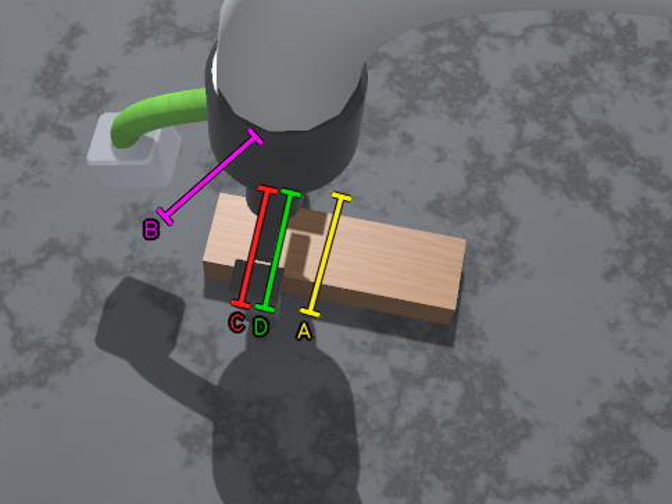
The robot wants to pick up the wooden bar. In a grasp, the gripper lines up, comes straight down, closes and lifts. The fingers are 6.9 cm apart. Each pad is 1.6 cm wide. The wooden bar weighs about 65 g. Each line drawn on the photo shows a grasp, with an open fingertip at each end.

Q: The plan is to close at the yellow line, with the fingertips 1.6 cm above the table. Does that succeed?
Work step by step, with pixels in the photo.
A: Open fingertips: [309, 312] and [341, 196]
Way in: clear.
The fingers overlap it by 0.4 cm from their tips.
Width at the pads: 4.0 cm
Once gripped, the pads press on it head-on.
Weight: about 65 g
Center of mass: [333, 258], 0.4 cm horizontally from the middle of where it's gripped
The pads can hold that.
Answer: Yes.
